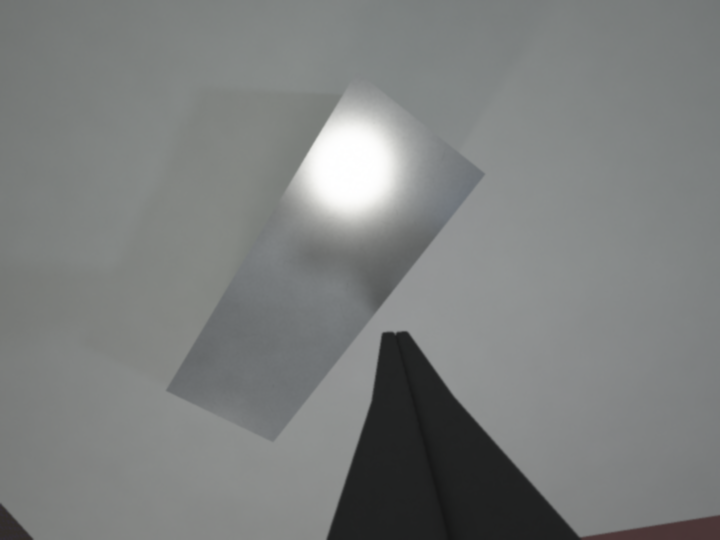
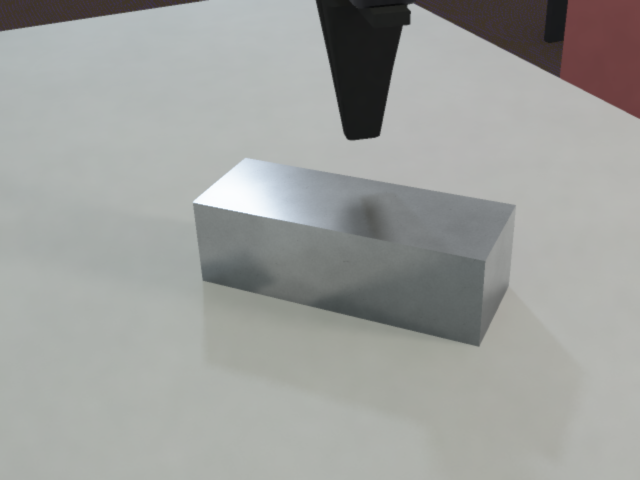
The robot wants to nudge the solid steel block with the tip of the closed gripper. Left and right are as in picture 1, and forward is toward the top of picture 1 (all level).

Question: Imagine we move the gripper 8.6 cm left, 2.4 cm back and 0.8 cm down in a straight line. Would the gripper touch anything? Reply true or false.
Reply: false
